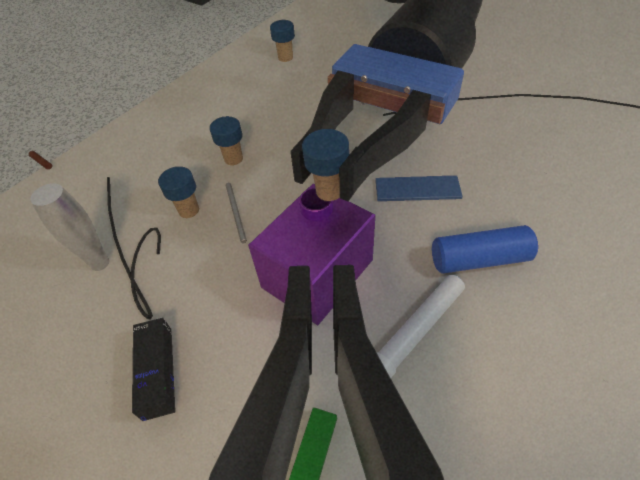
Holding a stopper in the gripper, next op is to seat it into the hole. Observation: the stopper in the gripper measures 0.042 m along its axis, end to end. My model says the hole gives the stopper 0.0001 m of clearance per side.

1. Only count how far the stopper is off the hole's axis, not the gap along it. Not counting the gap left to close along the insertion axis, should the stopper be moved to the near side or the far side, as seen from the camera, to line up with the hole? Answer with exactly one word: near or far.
far

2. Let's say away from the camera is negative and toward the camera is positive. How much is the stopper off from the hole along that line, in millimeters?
+3 mm

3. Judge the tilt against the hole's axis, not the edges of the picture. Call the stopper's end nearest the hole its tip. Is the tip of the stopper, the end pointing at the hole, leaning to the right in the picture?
Yes

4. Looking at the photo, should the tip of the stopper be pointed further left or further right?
It should be pointed further left.

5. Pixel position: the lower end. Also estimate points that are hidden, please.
(330, 190)

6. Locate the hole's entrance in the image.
(315, 198)

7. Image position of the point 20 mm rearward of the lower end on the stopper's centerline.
(327, 169)

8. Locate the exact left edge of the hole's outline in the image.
(301, 199)

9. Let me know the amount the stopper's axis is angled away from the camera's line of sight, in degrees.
44.2

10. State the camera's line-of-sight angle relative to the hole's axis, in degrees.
44.0

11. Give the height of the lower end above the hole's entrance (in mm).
10

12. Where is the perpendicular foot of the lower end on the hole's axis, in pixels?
(314, 188)

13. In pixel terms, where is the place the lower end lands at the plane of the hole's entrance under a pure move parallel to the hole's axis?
(330, 200)

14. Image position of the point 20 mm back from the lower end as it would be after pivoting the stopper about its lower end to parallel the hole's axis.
(328, 168)
